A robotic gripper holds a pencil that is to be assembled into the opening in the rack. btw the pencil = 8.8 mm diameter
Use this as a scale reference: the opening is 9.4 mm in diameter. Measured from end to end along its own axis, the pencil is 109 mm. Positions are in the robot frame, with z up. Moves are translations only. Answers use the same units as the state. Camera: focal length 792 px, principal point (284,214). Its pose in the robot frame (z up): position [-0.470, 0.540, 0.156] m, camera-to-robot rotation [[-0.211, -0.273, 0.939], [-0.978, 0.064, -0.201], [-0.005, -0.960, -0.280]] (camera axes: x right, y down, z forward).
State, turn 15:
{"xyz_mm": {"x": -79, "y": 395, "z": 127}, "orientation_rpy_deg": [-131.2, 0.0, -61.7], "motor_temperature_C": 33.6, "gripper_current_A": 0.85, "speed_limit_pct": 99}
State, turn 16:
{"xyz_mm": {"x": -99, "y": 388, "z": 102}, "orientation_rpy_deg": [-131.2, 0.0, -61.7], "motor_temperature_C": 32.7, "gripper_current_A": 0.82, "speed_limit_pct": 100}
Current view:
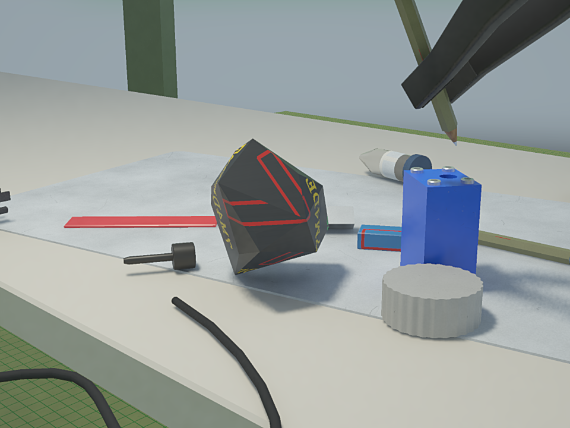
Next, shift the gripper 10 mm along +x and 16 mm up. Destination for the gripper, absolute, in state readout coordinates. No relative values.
{"x": -89, "y": 388, "z": 118}
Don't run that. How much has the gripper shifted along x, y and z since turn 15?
{"x": -20, "y": -7, "z": -25}
